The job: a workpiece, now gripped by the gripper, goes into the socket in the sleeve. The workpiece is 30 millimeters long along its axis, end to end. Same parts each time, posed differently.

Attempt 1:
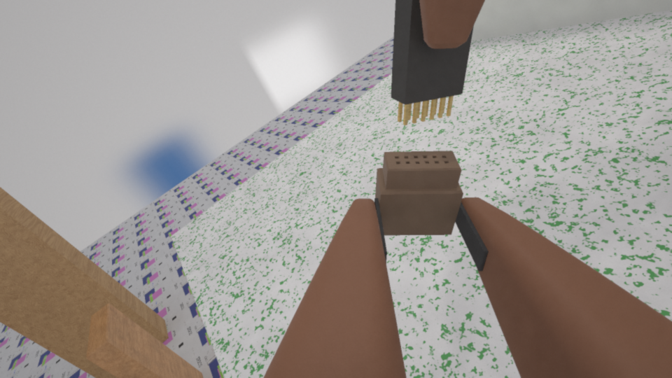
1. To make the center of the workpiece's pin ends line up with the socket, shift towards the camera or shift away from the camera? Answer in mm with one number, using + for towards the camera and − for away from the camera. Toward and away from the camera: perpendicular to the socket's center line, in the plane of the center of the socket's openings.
1.3

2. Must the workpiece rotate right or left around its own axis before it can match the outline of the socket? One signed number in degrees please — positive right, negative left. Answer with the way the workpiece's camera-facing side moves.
-24

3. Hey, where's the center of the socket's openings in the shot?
(421, 159)

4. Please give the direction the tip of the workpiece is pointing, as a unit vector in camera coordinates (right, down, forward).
[0.04, 0.84, 0.53]

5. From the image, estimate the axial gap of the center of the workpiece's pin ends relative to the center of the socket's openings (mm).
11.3

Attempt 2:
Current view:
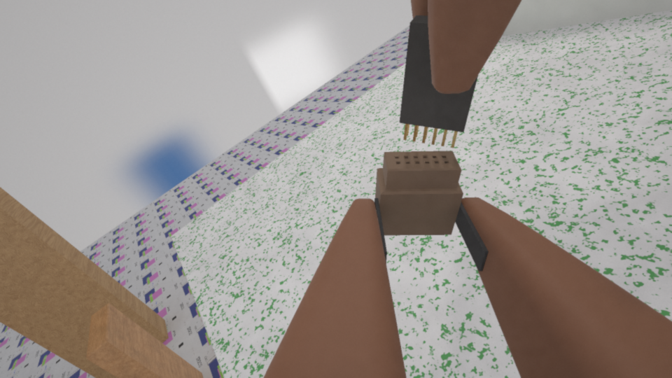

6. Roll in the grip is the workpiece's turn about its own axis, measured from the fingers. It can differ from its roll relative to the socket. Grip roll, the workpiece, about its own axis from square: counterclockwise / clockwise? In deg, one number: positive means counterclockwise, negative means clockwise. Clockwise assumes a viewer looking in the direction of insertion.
-20

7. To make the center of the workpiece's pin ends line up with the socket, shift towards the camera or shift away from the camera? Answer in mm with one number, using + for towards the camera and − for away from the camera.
5.3

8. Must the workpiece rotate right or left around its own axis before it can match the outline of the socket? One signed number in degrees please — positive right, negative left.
20

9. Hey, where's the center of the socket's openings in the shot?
(421, 159)

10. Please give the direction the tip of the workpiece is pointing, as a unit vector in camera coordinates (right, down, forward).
[0.03, 0.77, 0.64]

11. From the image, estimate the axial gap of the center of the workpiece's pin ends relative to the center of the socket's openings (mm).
2.8

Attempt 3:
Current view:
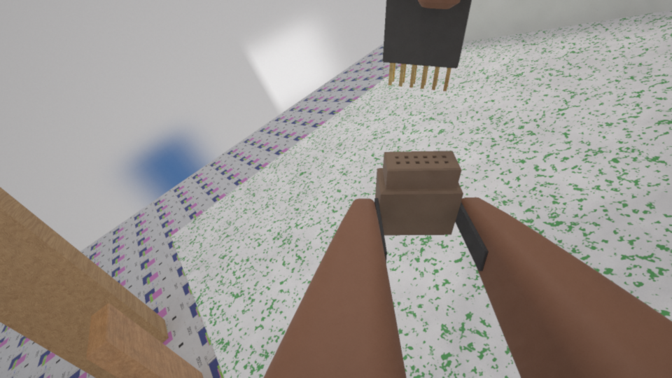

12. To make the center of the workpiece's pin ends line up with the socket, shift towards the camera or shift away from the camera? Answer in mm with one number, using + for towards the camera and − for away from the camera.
1.5

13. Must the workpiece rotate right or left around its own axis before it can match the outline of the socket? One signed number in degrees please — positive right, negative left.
20

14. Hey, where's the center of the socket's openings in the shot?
(421, 159)

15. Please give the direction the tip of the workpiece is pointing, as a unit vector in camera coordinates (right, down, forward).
[0.03, 0.79, 0.62]

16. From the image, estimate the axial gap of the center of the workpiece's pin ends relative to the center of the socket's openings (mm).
19.5

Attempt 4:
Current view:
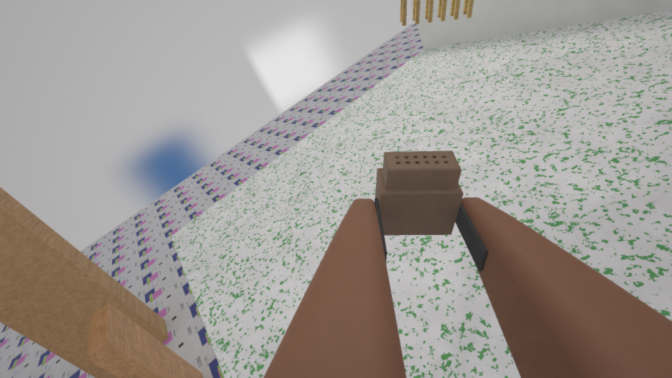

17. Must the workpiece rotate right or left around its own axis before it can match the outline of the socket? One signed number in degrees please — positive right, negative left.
0

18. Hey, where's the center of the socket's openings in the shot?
(421, 159)

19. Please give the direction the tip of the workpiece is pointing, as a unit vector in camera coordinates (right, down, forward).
[0.12, 0.73, 0.67]

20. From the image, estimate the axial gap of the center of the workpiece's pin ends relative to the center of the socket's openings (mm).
34.0

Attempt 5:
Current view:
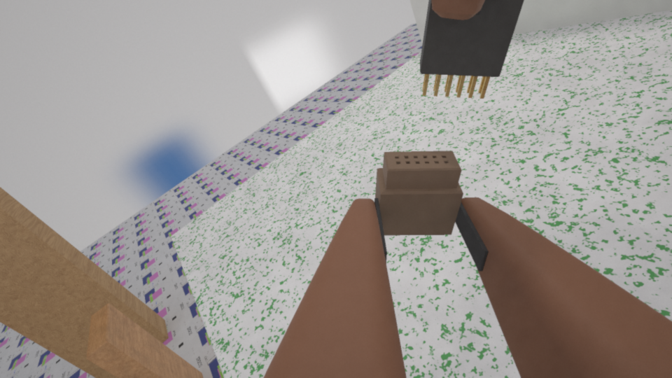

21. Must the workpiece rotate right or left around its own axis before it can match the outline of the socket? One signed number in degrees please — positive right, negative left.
9

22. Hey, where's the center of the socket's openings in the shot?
(421, 159)

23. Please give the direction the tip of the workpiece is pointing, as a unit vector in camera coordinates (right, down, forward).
[0.03, 0.74, 0.68]

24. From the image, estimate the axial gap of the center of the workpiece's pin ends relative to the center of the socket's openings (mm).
18.4

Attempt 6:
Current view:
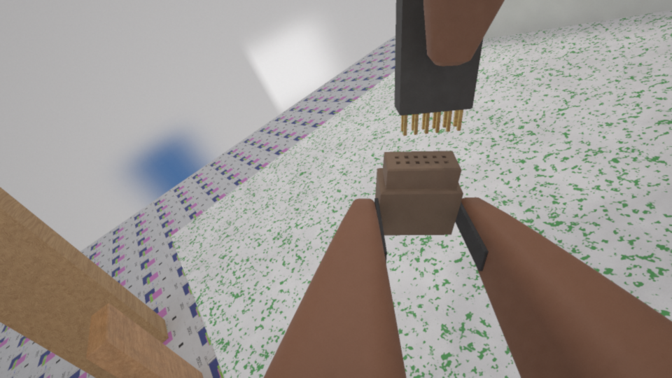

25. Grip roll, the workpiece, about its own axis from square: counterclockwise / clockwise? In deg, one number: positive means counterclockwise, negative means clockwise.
0

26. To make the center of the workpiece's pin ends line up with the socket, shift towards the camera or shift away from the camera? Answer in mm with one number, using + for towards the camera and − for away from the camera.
-3.3

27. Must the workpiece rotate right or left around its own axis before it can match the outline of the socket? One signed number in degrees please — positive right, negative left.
-3

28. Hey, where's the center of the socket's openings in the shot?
(421, 159)

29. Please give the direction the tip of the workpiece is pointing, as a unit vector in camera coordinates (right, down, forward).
[0.08, 0.83, 0.55]

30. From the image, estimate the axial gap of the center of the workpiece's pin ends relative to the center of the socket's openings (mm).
10.7

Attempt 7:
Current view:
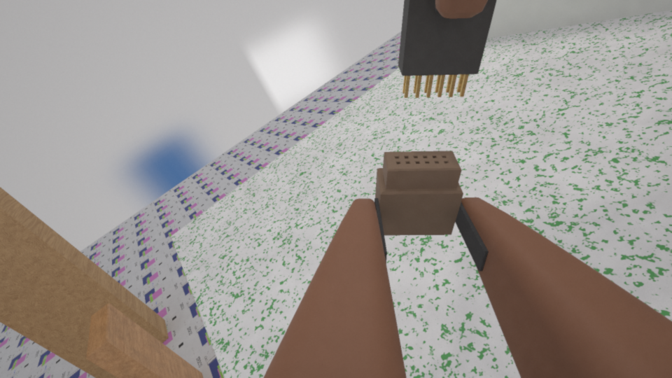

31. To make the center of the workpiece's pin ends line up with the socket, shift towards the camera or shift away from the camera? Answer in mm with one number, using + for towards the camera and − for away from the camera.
0.0

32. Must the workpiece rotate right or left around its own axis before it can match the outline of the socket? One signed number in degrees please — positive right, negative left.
0

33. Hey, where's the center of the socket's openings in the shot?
(421, 159)

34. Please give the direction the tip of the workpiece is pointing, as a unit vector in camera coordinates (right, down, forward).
[0.03, 0.77, 0.64]

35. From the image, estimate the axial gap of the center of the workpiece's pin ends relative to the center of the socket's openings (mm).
18.2
